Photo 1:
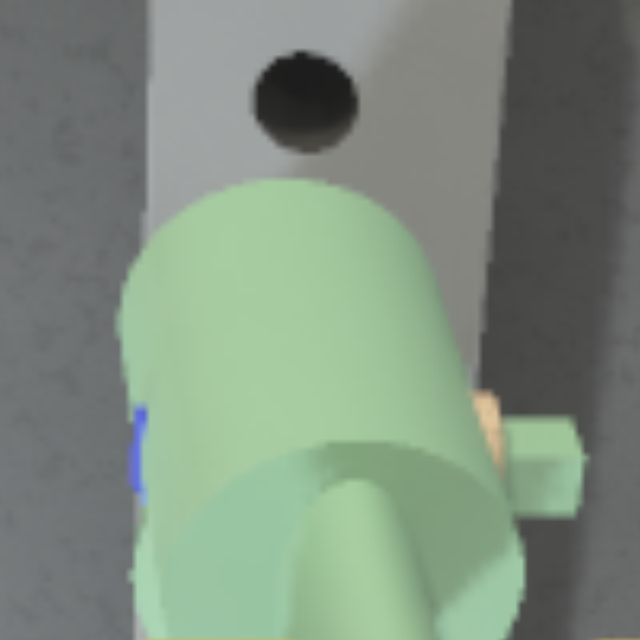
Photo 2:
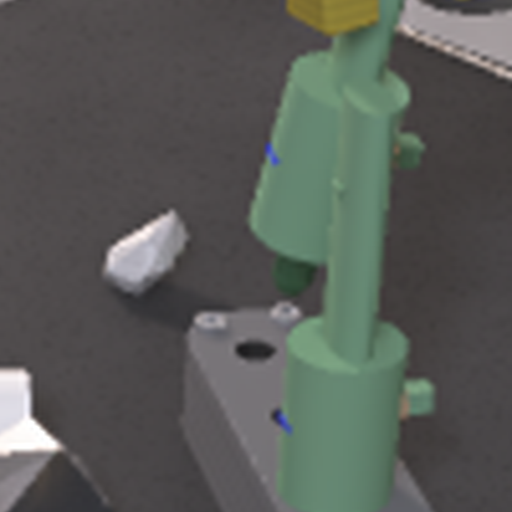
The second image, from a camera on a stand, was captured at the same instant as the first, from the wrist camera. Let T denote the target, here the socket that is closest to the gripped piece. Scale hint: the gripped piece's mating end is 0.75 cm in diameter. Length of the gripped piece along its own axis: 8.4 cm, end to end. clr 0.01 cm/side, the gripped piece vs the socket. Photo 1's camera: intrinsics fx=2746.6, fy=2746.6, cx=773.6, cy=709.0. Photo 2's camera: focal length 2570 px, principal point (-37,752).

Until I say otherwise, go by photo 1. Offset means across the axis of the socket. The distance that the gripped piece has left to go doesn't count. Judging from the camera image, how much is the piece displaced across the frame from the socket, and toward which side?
2.5 mm toward the left

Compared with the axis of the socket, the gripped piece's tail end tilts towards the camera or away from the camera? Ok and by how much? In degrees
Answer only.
7 degrees away

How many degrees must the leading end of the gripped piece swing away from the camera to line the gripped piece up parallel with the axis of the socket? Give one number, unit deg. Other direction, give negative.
7

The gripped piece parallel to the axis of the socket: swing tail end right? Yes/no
no

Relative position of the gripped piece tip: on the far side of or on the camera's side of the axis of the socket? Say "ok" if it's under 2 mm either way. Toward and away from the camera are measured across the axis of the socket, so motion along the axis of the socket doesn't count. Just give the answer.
ok
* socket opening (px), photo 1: (305,103)
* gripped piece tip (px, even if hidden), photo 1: (259,228)
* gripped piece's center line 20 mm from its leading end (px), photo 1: (298,393)
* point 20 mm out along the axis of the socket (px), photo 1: (299,203)
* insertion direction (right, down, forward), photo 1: [-0.12, -0.53, 0.84]
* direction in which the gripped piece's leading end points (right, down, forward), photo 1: [-0.26, -0.63, 0.73]
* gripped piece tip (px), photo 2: (289,287)
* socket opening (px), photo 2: (293,416)
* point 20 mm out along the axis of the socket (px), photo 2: (300,318)
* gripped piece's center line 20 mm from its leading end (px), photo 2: (318,189)
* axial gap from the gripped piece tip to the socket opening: 2.61 cm
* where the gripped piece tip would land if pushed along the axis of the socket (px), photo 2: (279,417)
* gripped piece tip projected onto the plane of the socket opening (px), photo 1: (271,94)
